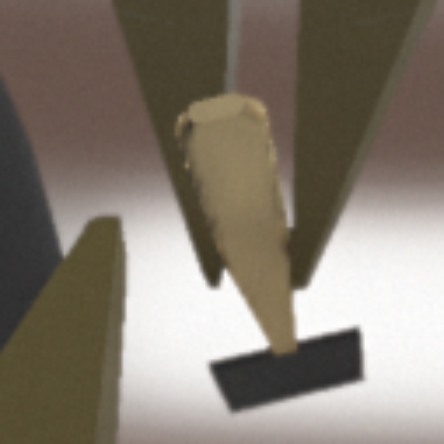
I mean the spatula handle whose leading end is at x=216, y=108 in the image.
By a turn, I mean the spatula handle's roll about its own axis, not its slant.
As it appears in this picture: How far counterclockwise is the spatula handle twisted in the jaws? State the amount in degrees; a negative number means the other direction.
+16
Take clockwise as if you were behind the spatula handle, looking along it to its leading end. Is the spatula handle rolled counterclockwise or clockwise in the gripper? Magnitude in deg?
16° clockwise
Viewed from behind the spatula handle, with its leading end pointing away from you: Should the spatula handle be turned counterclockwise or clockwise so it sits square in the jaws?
counterclockwise
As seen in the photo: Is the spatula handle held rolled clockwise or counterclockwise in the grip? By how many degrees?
16° counterclockwise
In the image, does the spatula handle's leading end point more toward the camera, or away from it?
toward
